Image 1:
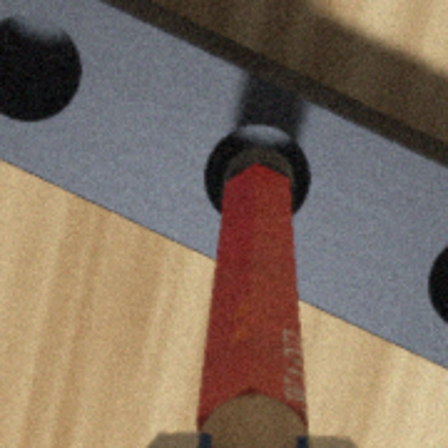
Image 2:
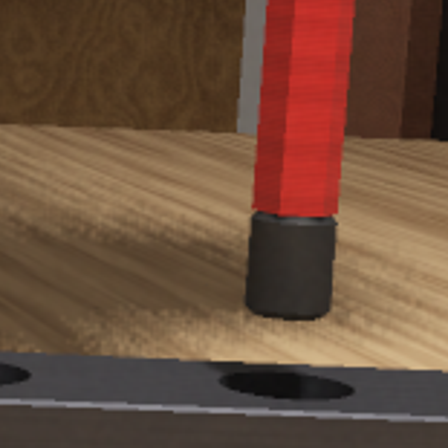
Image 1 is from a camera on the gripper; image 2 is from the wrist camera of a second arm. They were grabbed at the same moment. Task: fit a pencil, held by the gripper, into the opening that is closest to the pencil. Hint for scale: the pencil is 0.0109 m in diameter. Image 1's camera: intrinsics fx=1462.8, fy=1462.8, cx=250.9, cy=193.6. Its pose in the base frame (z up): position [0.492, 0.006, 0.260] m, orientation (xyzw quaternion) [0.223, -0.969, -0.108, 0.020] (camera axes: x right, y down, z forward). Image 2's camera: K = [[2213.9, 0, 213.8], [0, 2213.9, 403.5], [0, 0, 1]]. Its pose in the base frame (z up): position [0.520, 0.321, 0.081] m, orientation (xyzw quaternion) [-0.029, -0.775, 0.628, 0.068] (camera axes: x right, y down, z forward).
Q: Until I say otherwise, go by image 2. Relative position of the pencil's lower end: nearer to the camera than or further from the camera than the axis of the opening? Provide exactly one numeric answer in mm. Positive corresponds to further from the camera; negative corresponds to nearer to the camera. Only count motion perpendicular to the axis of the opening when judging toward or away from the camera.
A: 1.4

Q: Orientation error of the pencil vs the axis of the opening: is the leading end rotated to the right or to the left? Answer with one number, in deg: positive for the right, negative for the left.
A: 0
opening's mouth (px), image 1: (257, 178)
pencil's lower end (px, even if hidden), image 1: (259, 180)
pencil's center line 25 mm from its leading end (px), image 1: (258, 217)
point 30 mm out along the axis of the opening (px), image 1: (256, 221)
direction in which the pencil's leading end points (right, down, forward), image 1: [0.01, -0.22, 0.98]
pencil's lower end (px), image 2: (286, 314)
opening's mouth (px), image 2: (286, 385)
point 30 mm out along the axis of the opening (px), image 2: (304, 148)
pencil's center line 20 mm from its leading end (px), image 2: (298, 156)
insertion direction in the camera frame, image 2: [-0.07, 0.98, 0.20]
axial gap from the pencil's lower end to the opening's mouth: 8.8 mm
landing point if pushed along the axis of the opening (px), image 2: (281, 383)
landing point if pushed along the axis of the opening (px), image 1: (259, 168)
